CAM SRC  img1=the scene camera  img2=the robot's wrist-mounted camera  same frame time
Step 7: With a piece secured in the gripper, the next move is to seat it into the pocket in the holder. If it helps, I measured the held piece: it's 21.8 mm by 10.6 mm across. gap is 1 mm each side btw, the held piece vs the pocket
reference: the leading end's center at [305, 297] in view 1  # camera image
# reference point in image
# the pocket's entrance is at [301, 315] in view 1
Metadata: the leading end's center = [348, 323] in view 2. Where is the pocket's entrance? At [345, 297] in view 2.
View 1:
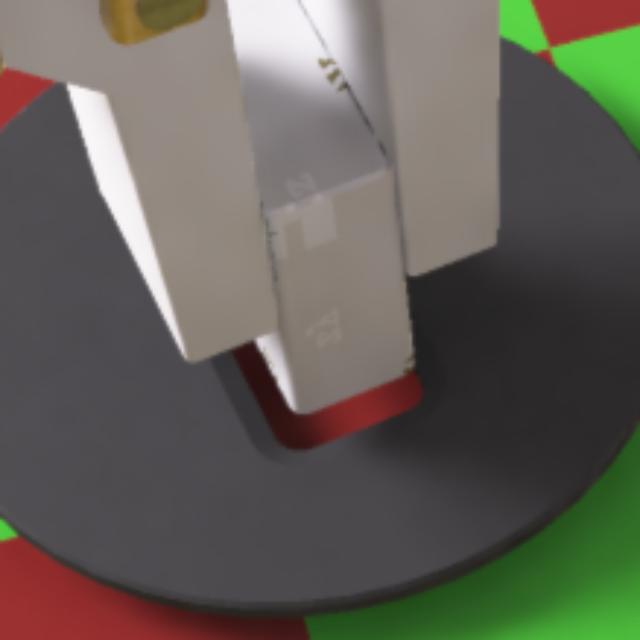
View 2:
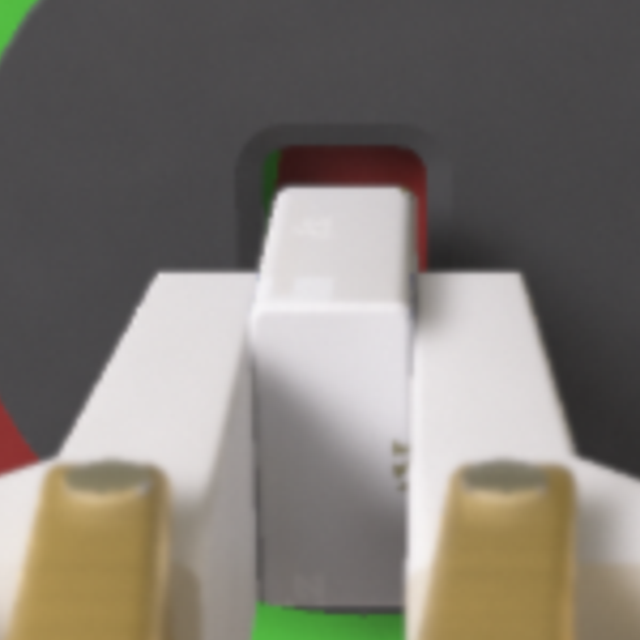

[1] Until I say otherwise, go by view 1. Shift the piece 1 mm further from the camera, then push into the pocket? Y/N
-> Yes. It's already straight, so go ahead.
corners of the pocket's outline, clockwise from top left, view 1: [175, 238], [317, 185], [431, 394], [285, 453]
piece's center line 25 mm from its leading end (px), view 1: [276, 102]
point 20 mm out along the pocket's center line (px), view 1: [278, 163]
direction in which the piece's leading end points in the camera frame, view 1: [-0.03, 0.62, 0.78]
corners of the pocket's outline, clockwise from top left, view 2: [260, 148], [426, 148], [427, 438], [268, 438]
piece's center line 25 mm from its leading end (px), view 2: [334, 452]
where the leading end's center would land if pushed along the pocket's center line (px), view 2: [349, 308]
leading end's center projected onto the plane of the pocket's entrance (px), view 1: [309, 322]
